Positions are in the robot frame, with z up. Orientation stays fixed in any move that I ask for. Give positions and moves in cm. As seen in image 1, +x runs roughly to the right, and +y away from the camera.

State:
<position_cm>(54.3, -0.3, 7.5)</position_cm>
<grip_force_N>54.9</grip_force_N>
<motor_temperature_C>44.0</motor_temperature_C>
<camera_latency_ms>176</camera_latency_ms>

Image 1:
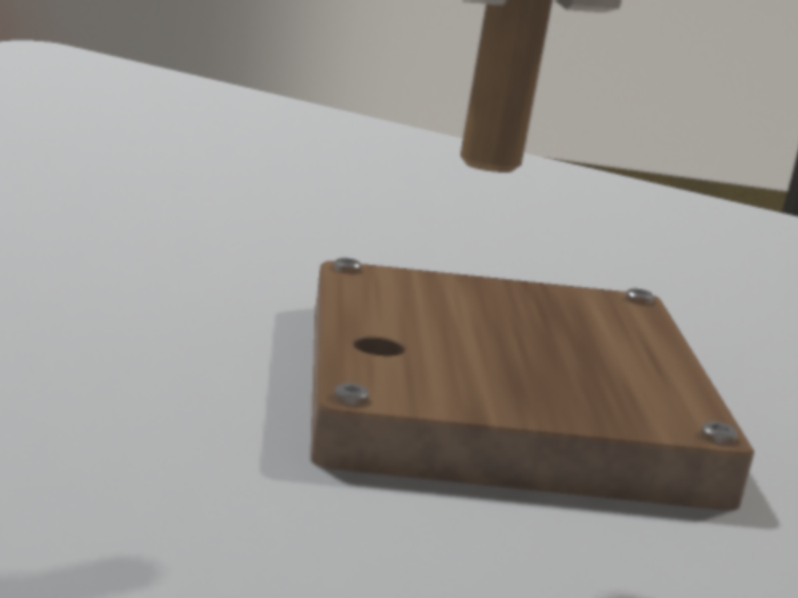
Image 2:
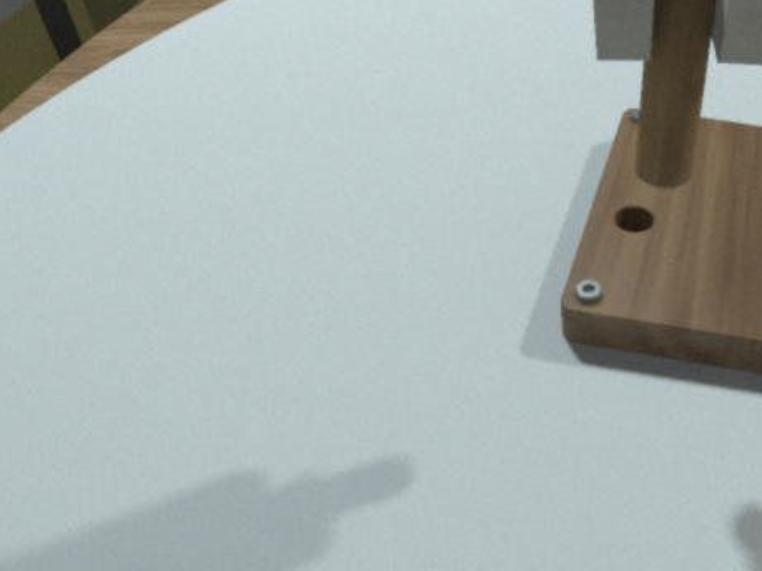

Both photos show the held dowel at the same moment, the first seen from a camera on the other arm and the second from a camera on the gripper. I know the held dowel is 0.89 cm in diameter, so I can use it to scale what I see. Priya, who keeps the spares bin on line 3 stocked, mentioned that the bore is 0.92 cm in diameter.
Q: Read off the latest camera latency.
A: 176 ms

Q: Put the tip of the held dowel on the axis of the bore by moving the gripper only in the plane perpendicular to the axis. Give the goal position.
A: (53.1, 3.3, 7.5)

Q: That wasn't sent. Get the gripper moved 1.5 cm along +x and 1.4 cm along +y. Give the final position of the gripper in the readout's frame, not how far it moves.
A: (55.8, 1.1, 7.5)
